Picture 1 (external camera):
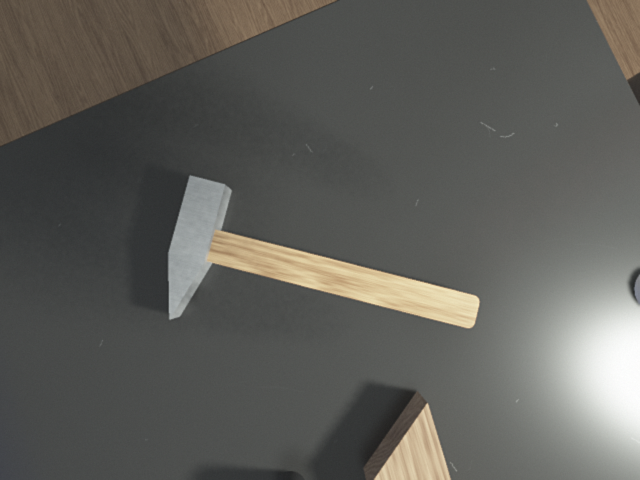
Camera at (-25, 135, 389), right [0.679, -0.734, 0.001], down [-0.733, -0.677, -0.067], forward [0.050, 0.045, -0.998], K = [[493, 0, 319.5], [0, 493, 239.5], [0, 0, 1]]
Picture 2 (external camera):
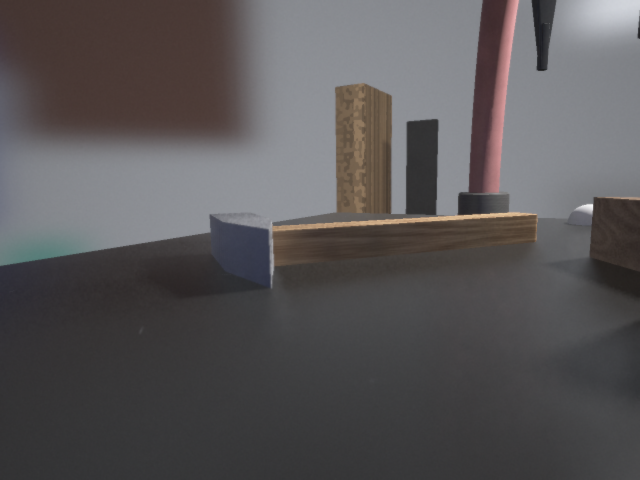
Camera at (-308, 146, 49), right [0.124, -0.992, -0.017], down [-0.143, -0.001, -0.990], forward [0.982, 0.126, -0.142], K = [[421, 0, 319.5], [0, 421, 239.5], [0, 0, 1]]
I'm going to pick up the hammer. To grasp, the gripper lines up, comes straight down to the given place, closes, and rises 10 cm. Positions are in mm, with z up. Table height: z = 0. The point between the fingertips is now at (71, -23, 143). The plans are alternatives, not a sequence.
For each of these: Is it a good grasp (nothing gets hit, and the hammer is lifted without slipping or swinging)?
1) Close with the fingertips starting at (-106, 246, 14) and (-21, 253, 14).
No.
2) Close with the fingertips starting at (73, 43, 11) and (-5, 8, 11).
No.
